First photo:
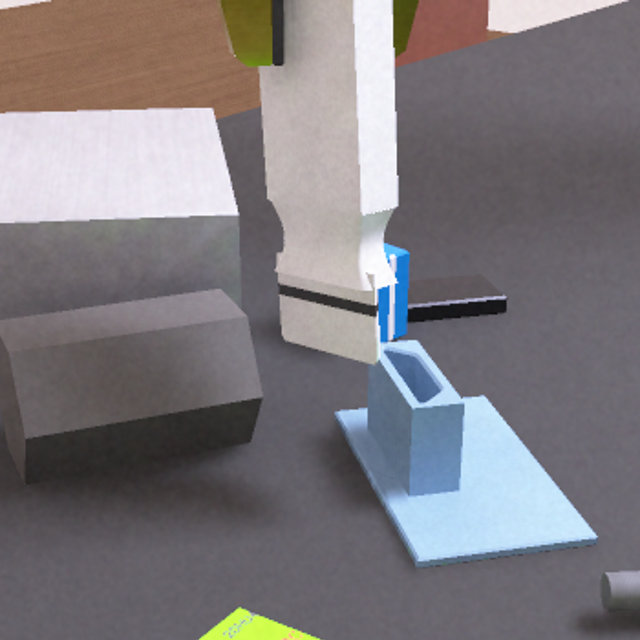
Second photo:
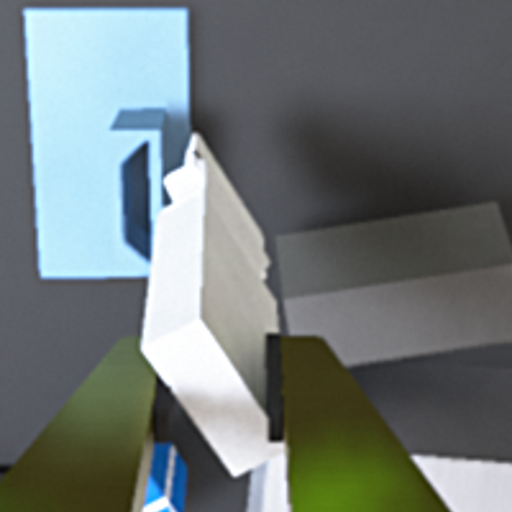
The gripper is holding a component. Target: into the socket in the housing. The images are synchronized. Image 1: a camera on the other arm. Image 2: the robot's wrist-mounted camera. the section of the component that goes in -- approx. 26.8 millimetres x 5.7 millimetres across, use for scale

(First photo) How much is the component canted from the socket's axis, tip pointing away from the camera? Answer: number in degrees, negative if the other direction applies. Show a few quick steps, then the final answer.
If it were straight, the component would be seen about 66° from end-on
It's seen about 73° from end-on
Its back end leans 73 - 66 = 7° away from the camera, so its tip points toward the camera
Final answer: -7
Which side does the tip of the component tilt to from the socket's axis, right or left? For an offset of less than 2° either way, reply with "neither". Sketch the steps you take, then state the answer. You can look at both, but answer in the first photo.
Tip at (338,348)
50 mm back along its center line: (325,79)
If it were straight, that would be at (340,84)
The difference has a component of 15.9 px left
At about 5.68 px/mm, that's 15.9 / 5.68 = 2.8 mm
Its back end leans asin(2.8 / 50) = 3° that way, so its tip points right
Final answer: right
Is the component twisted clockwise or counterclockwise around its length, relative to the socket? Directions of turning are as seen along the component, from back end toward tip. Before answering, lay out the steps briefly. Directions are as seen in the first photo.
Across its tip, its midline runs from (327,352) to (348,345)
Matched to the socket, that would run from (324,350) to (351,347)
So it's rolled about 29° counterclockwise
Final answer: counterclockwise
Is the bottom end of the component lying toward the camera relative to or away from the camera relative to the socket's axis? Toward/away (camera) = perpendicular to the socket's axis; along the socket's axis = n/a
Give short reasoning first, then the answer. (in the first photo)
The first photo: tip at (338,348), socket at (414,372)
The second photo: tip at (218,190), socket at (136,203)
Let g be the gap along the axis, d the offset away from the first photo's camera, and s the offset to the right in the first photo
s ≈ -15.2 mm
In the first photo it looks 3.9 mm out along the axis: 0.91 g + 0.41 d + 0.01 s = 3.9
In the second photo it looks -7.3 mm out along the axis: 0.34 g + 0.94 d + 0.03 s = -7.3
Solving: g = 9.2 mm, d = -10.6 mm
Final answer: toward
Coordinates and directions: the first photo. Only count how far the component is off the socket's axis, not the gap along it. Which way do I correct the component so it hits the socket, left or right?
right
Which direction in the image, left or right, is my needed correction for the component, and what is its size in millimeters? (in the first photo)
Right, 15.2 mm
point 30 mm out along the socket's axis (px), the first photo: (419,229)
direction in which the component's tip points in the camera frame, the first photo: [0.04, 0.93, 0.37]
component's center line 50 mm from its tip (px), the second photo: (217,327)
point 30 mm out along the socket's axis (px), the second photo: (120,257)
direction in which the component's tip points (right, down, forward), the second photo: [-0.03, -0.38, 0.93]
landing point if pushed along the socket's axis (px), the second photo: (219,175)
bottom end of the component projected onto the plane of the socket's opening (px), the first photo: (337,393)
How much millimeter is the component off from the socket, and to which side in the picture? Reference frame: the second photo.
15.9 mm to the right
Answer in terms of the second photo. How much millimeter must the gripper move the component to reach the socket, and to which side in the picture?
15.9 mm to the left
